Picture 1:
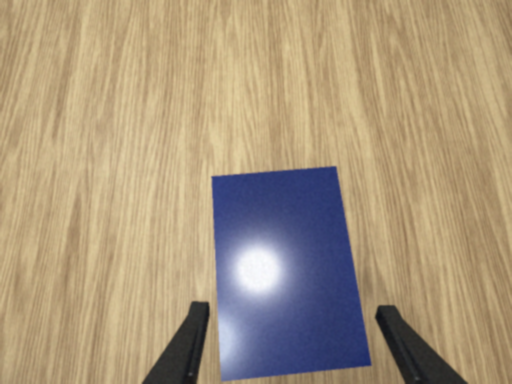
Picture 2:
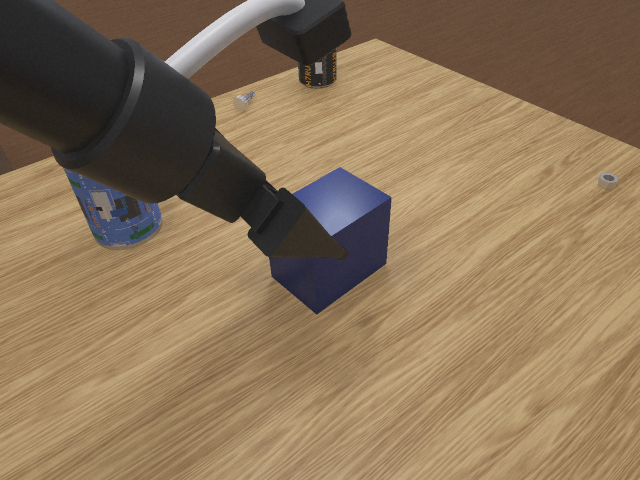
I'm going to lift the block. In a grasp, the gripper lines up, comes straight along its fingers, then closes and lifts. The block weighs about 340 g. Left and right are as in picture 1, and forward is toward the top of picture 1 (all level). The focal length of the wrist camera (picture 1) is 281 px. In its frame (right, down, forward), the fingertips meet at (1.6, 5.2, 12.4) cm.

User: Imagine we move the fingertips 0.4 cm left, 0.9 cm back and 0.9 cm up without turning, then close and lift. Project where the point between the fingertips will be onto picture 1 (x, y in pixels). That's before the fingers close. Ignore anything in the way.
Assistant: (285, 337)

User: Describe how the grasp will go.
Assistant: It's held firmly, and lifts cleanly.
